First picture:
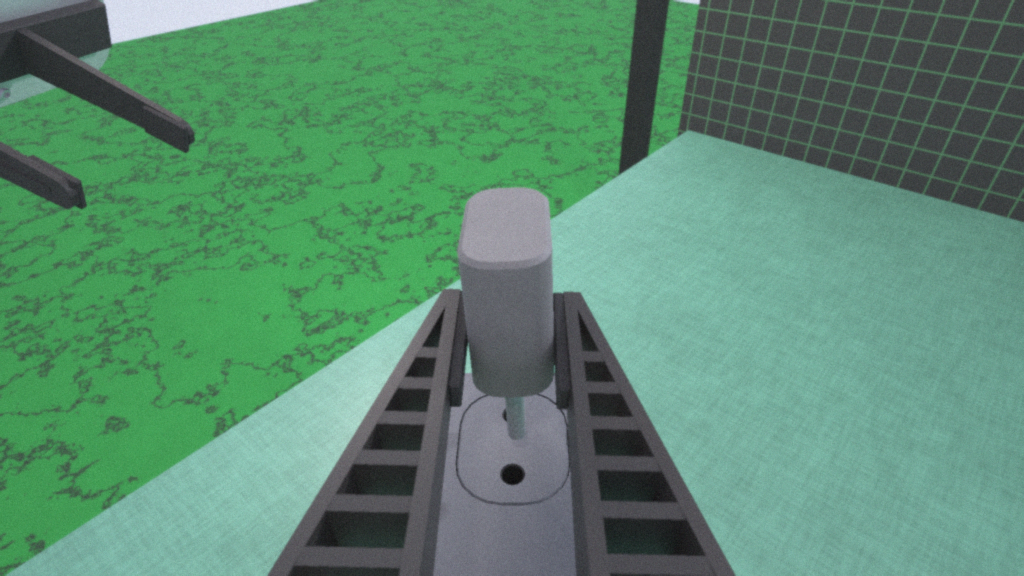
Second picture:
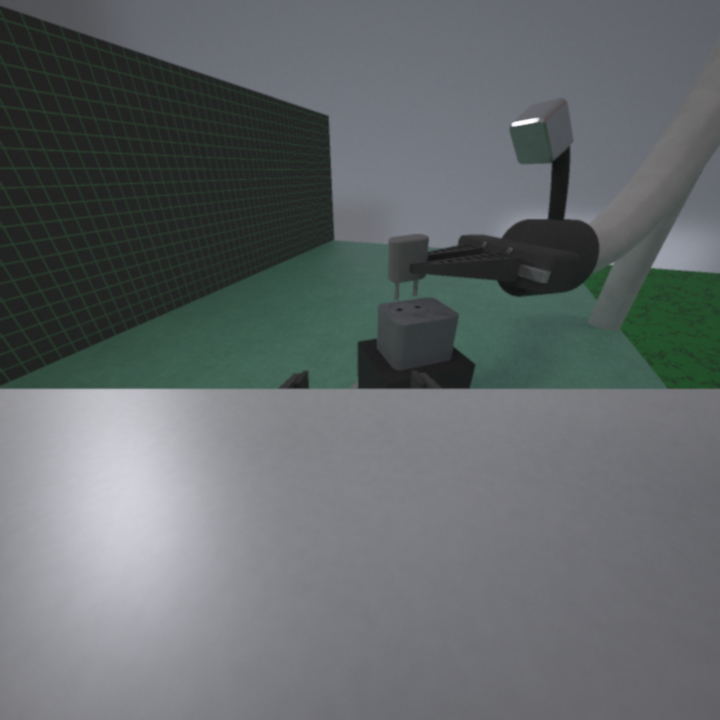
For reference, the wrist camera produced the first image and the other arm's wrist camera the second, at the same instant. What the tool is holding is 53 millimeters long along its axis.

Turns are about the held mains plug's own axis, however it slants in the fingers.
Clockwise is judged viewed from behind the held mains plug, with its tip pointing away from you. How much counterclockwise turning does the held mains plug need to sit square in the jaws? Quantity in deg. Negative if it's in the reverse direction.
0
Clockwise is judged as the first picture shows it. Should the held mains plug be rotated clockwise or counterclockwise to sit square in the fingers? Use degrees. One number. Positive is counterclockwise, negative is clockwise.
0
